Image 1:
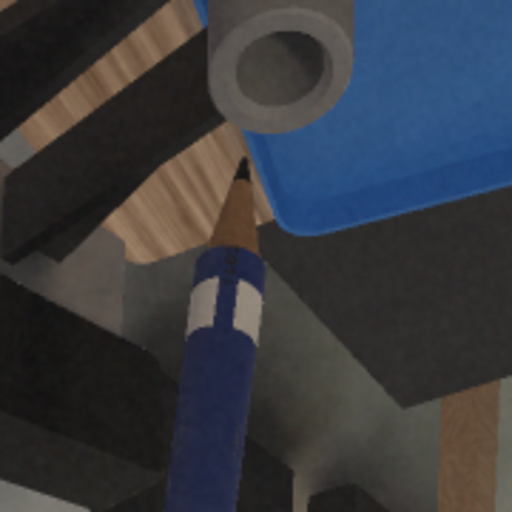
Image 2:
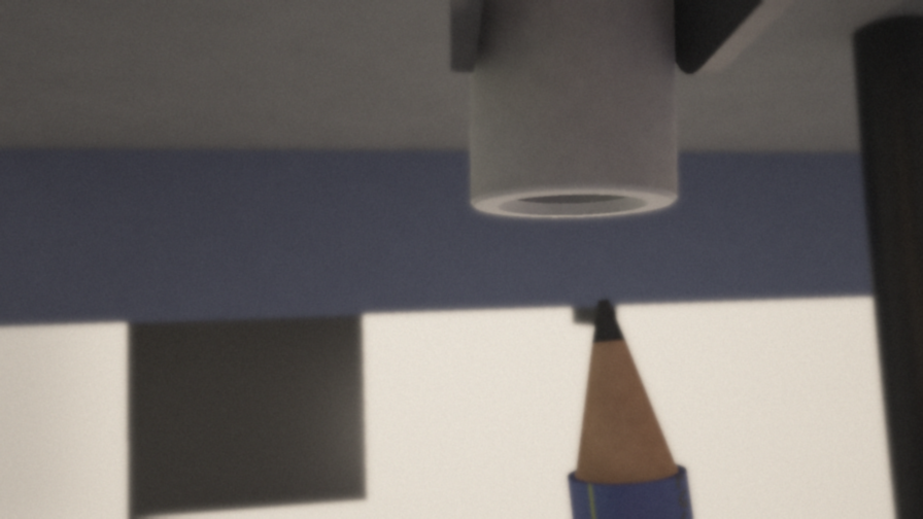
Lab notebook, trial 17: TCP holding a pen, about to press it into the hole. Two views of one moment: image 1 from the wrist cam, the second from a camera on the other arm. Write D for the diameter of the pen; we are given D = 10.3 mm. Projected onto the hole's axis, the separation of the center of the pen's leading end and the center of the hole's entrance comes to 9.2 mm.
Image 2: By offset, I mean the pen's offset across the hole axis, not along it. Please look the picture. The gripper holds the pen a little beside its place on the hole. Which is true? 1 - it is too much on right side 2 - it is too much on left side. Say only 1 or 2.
1
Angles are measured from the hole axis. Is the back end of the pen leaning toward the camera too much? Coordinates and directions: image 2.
Yes
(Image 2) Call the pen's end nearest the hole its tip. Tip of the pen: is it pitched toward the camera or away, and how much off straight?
Away, 3°
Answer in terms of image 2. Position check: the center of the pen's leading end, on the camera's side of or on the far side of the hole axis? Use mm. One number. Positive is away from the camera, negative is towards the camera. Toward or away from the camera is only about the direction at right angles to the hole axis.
-4
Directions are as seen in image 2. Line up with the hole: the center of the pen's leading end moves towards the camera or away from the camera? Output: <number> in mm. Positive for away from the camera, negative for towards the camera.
4
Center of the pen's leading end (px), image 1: [244, 159]
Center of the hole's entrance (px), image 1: [279, 78]
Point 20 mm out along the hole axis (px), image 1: [278, 230]
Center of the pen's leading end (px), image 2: [603, 299]
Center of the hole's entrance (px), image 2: [571, 206]
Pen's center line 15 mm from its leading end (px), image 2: [625, 469]
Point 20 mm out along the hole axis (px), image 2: [573, 411]
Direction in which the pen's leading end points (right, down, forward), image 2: [-0.10, -0.99, 0.14]
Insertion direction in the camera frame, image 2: [0.00, -1.00, 0.06]
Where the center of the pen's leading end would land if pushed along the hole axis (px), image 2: [601, 198]
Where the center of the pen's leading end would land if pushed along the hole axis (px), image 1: [245, 90]
